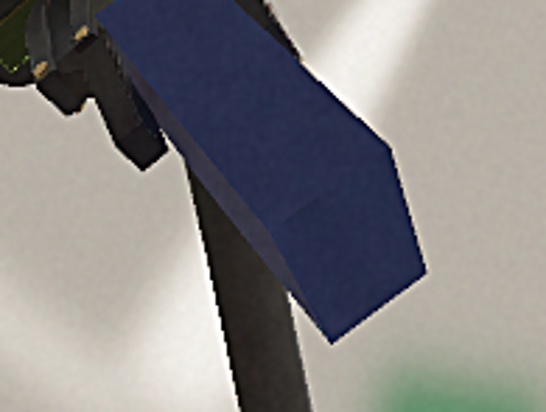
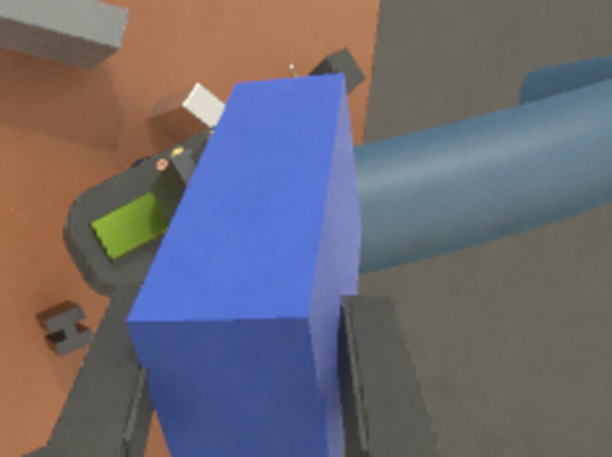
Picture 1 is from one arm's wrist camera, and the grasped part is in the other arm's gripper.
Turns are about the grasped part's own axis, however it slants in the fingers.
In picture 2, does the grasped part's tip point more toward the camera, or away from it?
away
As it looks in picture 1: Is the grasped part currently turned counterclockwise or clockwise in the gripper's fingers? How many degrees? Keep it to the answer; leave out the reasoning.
clockwise, 11 degrees
